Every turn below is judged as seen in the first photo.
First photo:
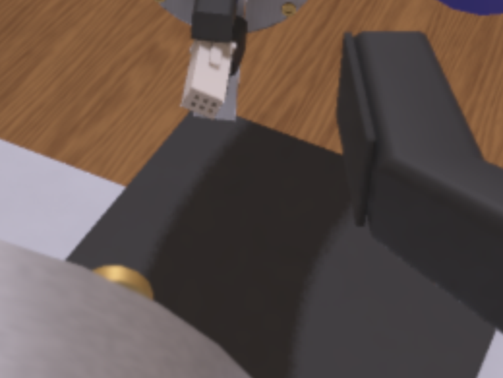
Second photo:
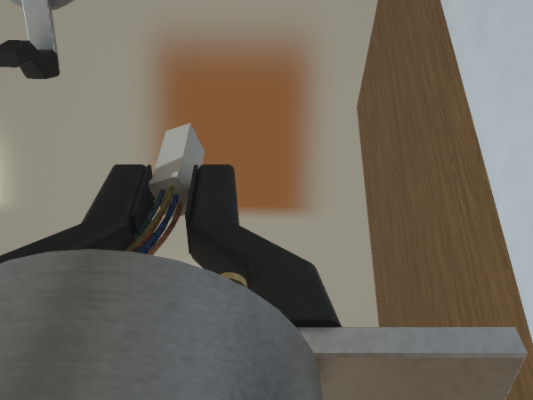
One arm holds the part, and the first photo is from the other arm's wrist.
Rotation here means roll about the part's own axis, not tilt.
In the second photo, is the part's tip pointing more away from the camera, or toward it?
away
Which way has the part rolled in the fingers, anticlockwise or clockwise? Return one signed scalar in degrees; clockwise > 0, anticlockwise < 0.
20
